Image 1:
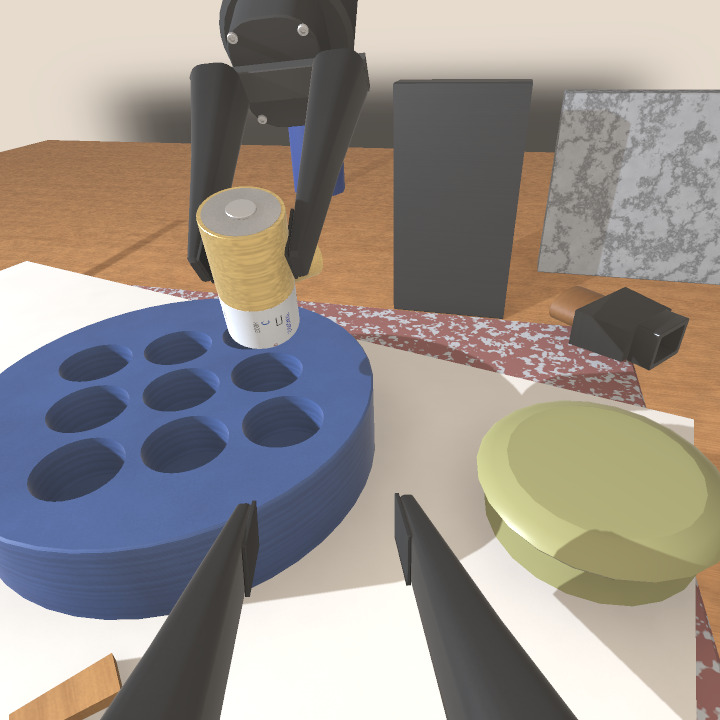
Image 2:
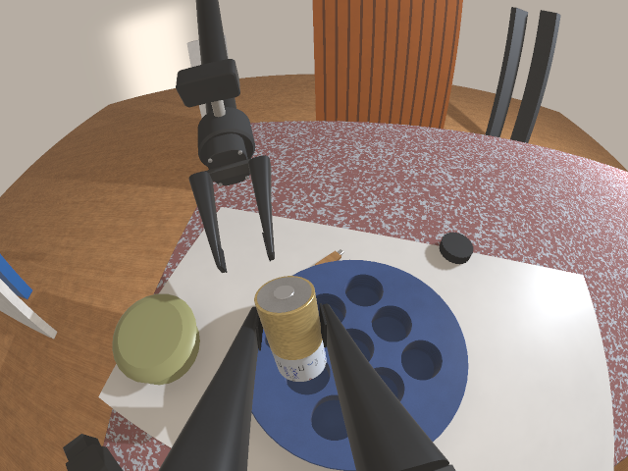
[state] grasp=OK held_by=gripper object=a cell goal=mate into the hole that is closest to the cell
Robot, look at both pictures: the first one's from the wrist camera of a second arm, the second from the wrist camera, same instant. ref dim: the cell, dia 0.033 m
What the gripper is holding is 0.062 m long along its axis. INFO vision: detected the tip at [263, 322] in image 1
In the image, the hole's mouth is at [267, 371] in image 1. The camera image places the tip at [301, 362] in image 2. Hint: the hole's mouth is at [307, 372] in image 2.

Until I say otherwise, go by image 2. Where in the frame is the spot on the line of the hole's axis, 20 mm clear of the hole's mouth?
[305, 364]
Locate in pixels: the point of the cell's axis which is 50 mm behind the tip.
[287, 308]
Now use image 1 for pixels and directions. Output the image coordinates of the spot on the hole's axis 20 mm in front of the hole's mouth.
[261, 336]
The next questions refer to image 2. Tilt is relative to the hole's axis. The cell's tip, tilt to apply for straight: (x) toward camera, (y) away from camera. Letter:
y
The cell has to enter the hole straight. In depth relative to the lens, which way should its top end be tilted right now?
Toward the lens
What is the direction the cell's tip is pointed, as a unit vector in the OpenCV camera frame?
[0.13, 0.88, 0.46]
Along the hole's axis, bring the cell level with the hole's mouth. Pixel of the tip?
[304, 373]
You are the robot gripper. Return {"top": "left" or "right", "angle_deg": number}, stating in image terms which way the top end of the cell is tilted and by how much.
{"top": "left", "angle_deg": 2}
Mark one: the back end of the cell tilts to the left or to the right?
left
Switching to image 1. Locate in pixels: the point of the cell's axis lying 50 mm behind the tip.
[246, 234]
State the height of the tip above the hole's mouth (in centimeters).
2.74 cm
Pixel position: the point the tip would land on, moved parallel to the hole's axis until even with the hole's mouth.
[271, 371]
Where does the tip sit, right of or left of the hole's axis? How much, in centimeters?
Right, 0.22 cm
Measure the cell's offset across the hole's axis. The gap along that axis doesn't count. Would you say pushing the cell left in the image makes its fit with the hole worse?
No
